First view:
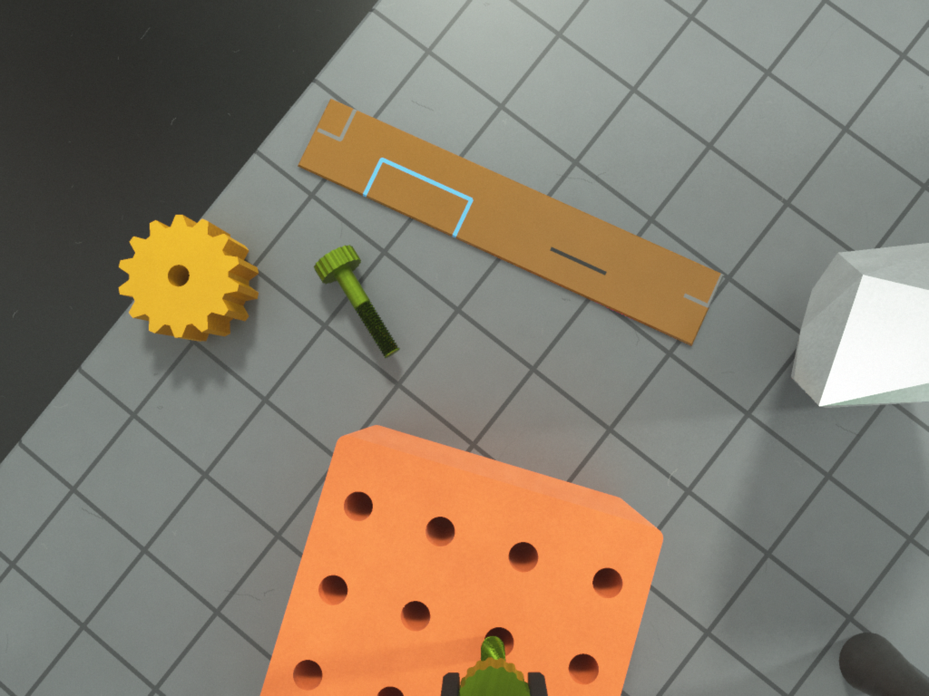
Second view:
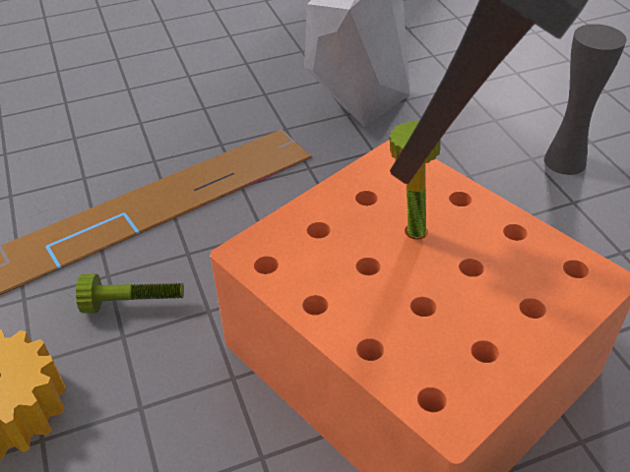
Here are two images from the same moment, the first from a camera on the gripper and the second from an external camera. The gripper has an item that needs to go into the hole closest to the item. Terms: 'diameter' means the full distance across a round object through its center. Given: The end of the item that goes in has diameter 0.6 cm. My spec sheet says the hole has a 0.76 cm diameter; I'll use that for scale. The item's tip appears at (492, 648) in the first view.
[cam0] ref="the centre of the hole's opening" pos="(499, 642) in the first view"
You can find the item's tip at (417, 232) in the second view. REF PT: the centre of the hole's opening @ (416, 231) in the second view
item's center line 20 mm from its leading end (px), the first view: (493, 675)
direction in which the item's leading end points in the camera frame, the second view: [0.11, 0.74, 0.66]

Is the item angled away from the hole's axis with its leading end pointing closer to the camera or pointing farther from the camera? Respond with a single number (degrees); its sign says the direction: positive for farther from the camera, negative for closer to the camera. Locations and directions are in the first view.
6

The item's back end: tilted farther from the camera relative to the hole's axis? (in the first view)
no
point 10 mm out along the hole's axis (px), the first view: (499, 659)
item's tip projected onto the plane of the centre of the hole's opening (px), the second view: (416, 235)

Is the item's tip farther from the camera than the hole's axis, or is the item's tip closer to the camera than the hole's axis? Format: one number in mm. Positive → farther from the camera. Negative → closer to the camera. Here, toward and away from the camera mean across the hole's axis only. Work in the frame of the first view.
1

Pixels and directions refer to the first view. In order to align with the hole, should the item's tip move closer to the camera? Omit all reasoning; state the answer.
yes
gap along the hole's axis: 1 mm
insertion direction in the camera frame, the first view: [0.04, 0.06, 1.00]
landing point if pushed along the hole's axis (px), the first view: (492, 645)
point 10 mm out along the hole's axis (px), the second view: (418, 208)

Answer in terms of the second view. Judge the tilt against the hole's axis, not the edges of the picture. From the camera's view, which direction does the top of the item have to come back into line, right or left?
Right

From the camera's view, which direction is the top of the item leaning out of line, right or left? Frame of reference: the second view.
Left
